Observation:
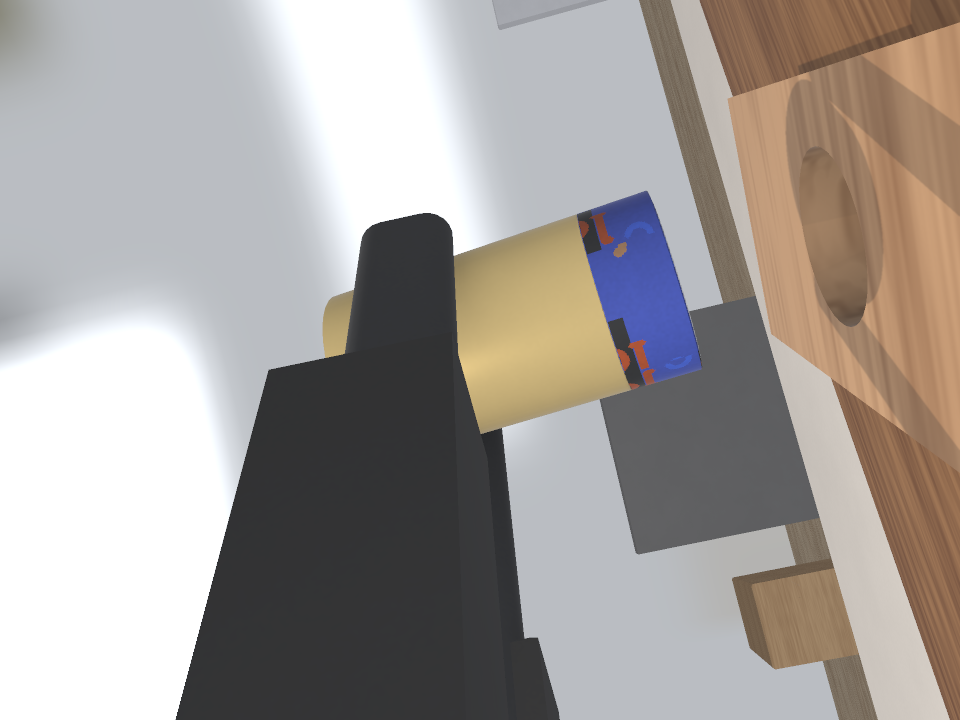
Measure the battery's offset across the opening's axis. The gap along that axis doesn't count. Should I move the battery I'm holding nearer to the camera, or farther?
I should move it farther.
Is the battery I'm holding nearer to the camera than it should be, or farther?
It's nearer than it should be.
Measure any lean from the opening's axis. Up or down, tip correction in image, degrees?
Down 4°
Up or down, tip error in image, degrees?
Up 4°
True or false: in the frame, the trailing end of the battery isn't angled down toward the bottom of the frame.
False
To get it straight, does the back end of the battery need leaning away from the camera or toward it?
Toward the camera
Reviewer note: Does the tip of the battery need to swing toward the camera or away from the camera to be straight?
The tip needs to swing 5° away from the camera.
